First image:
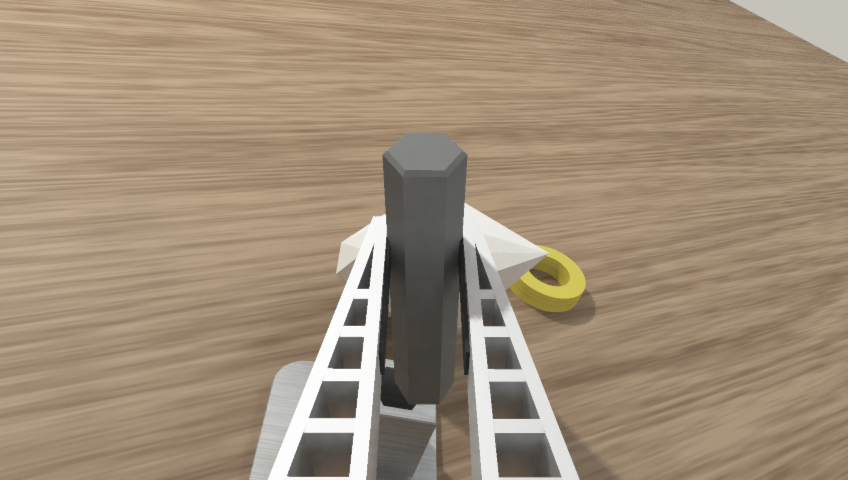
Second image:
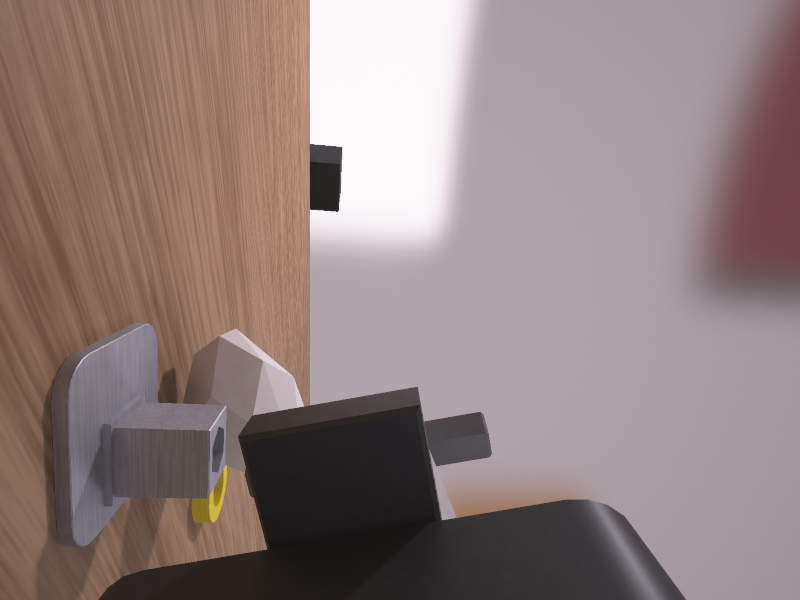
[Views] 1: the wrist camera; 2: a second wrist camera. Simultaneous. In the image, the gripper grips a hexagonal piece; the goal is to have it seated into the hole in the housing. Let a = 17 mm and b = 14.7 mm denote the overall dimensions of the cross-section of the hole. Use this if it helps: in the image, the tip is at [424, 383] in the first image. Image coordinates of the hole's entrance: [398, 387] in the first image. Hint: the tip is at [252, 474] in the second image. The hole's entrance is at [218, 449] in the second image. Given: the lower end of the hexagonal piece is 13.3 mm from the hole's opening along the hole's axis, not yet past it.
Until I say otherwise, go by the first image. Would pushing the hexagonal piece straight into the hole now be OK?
Not yet. Swing the hexagonal piece's tail end 13 degrees right and 9 degrees farther from the camera, pivoting on its tip. Move the hexagonal piece 6.5 mm left and 6.3 mm farther from the camera. Then push it straight in.
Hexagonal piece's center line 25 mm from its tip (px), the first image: [424, 327]
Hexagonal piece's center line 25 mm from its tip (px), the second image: [326, 461]
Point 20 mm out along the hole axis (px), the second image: [277, 451]
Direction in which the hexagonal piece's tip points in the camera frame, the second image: [-0.98, 0.18, 0.03]
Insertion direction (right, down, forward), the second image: [-0.99, -0.06, -0.10]
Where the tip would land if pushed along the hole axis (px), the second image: [211, 473]
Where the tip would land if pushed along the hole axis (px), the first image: [412, 411]
